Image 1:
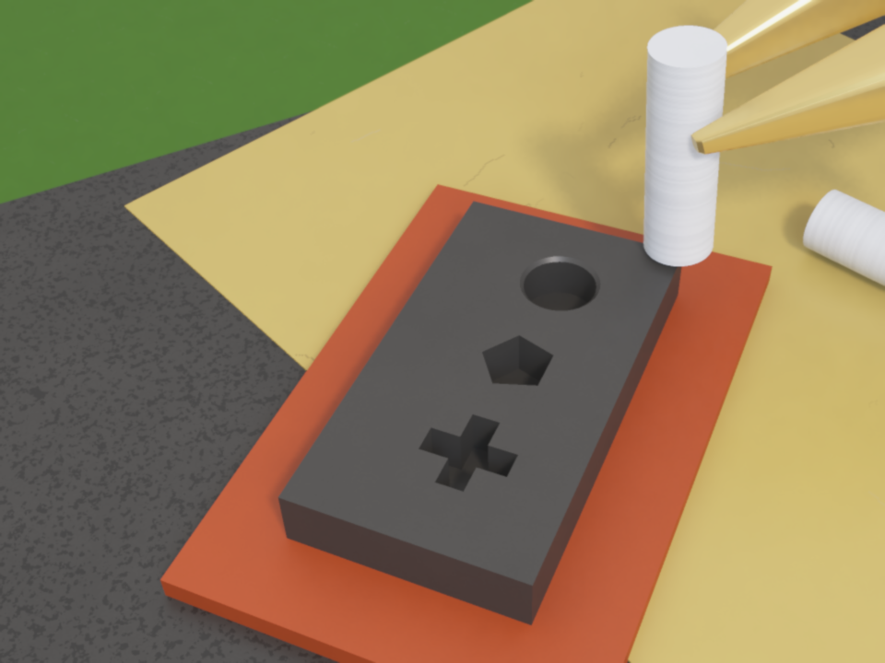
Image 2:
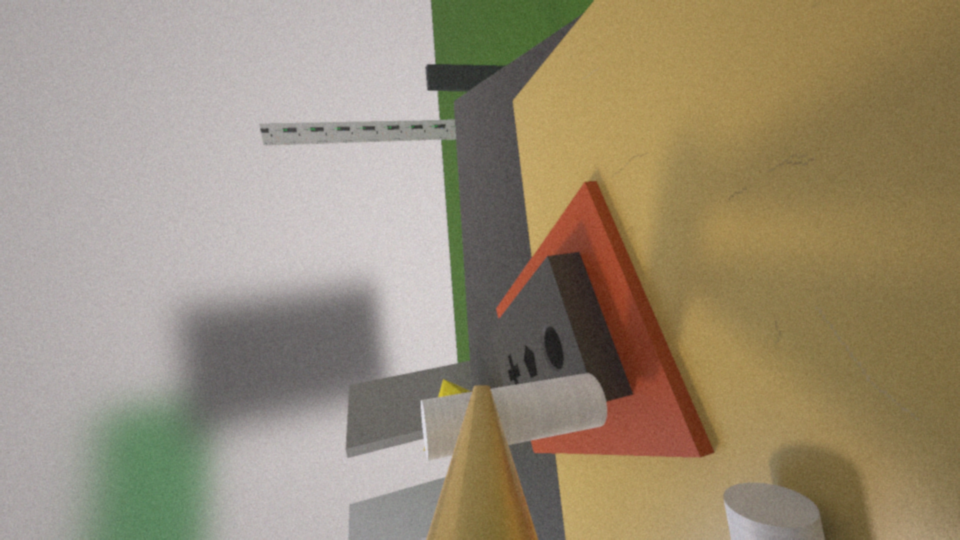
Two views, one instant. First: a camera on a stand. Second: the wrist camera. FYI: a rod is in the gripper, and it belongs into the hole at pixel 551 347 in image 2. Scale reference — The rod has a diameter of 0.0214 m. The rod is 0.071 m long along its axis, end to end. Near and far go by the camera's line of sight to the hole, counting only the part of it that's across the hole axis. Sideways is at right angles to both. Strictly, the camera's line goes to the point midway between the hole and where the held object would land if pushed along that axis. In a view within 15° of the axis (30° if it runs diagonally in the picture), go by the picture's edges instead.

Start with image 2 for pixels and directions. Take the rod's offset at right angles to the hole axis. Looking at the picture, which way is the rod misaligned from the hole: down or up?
Down
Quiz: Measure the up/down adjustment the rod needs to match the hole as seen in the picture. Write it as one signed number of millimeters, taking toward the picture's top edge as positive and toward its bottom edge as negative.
+26 mm
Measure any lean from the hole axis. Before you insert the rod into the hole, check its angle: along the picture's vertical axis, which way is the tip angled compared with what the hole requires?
Down
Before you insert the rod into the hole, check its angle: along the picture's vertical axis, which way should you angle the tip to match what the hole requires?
Up
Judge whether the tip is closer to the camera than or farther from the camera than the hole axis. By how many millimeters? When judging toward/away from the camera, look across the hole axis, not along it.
Closer, 31 mm
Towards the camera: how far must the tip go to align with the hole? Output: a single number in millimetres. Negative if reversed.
-31
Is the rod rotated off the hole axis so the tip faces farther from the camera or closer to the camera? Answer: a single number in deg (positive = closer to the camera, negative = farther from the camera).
+1
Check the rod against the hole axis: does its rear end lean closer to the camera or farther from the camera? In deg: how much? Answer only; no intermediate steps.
Farther, 1 degree
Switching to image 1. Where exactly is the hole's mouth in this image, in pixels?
[560, 283]
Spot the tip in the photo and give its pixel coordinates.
[678, 243]
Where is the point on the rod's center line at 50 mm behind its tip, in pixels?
[684, 109]
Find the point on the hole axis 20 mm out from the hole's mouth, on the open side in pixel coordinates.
[562, 233]
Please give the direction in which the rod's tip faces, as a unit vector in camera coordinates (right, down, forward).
[0.10, 0.72, 0.69]
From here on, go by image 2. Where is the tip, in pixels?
[592, 399]
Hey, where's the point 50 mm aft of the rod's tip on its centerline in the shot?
[477, 420]
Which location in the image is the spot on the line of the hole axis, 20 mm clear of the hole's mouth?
[516, 355]
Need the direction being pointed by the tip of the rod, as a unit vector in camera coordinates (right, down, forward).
[0.97, -0.08, 0.24]
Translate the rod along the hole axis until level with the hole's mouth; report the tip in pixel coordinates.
[596, 398]
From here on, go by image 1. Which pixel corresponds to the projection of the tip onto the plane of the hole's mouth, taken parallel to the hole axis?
[677, 248]
